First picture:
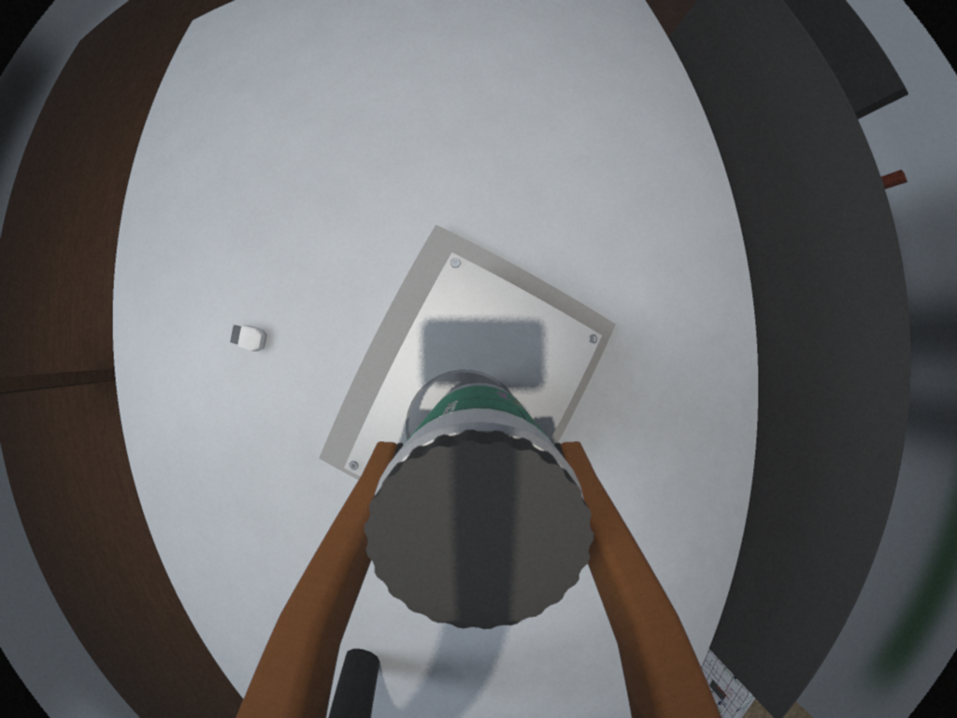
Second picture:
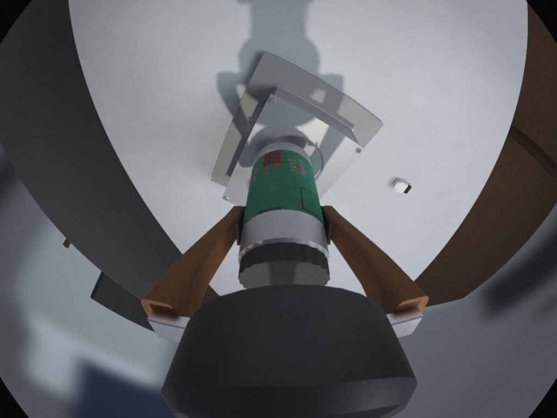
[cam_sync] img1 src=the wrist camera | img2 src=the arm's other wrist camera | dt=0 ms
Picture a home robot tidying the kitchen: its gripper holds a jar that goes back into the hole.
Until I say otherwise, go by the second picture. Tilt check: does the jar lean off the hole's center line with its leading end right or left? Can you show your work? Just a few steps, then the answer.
Leading end at (282, 167)
50 mm back along its center line: (282, 197)
If it were straight, that would be at (277, 196)
The difference has a component of 4.8 px right
At about 1.08 px/mm, that's 4.8 / 1.08 = 4.4 mm
Its rear end leans asin(4.4 / 50) = 5° that way, so its leading end points left
Answer: left
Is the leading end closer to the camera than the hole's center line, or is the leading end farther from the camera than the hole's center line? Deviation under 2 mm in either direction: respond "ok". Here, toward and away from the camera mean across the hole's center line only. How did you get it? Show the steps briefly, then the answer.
The second picture: leading end at (282, 167), hole at (290, 164)
The first picture: leading end at (478, 433), hole at (464, 428)
Let g be the gap along the axis, d the offset away from the second picture's camera, and s the offset to the right in the second picture
s ≈ -8.8 mm
In the second picture it looks 3.5 mm out along the axis: 0.54 g + 0.84 d + 0.03 s = 3.5
In the first picture it looks 5.2 mm out along the axis: 0.23 g - 0.94 d - 0.27 s = 5.2
Solving: g = 8.4 mm, d = -0.9 mm
Answer: ok
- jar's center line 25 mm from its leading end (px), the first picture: (478, 443)
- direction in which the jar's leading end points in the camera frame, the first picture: [0.00, -0.03, 1.00]
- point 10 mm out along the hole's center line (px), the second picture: (289, 169)
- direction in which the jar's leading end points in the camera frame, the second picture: [0.00, -0.72, 0.69]
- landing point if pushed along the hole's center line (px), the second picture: (282, 163)
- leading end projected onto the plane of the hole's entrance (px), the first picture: (477, 430)
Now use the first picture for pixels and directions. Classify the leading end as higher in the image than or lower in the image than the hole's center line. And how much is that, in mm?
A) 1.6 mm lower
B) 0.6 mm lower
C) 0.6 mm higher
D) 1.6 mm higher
A
